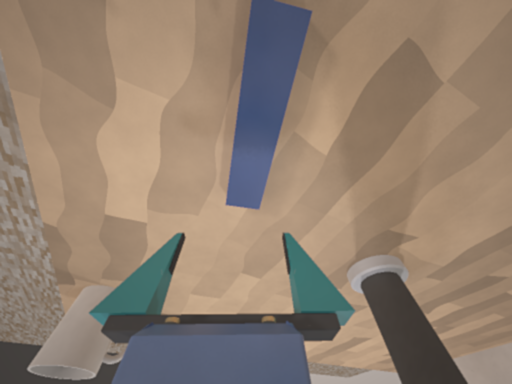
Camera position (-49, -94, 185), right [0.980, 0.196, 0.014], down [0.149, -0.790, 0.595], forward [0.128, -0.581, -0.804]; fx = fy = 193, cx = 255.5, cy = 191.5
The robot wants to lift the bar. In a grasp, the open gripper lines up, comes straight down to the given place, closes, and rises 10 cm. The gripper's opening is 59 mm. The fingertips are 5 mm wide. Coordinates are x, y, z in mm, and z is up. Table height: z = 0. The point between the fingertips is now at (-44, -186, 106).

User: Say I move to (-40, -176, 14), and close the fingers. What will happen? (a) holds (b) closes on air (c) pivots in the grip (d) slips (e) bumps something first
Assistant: a

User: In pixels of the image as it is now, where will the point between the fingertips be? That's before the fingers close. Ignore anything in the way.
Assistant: (246, 154)

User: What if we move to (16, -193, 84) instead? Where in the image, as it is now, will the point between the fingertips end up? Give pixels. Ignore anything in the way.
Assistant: (312, 228)

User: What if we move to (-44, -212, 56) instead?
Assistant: (234, 211)

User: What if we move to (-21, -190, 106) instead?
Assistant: (269, 243)

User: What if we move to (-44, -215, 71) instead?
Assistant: (232, 226)

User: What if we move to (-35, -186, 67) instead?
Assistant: (248, 197)

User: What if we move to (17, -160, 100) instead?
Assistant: (341, 211)

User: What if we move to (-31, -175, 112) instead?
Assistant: (257, 232)

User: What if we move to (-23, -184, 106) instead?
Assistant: (267, 236)
